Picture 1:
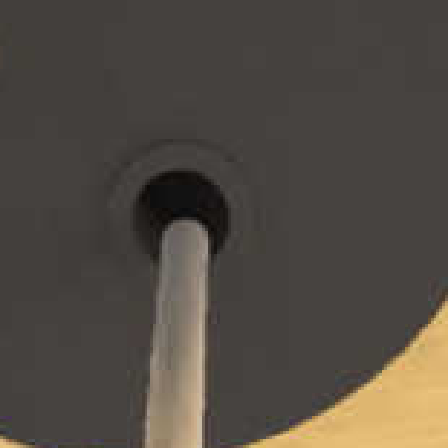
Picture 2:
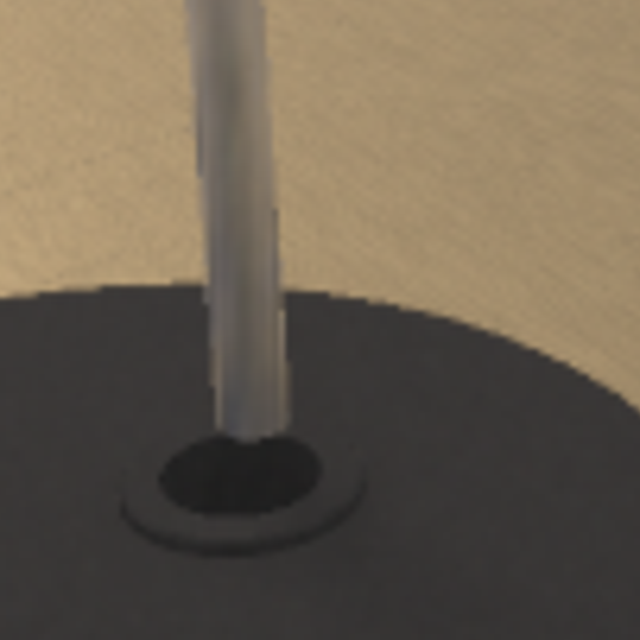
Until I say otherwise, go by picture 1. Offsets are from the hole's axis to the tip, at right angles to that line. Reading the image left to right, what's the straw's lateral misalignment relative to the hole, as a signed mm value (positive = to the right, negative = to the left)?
+1 mm
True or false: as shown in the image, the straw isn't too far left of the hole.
True
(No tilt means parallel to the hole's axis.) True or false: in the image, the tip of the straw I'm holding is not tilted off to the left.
False
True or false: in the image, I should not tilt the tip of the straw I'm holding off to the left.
True
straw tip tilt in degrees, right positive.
-2
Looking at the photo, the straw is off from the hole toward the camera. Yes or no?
No
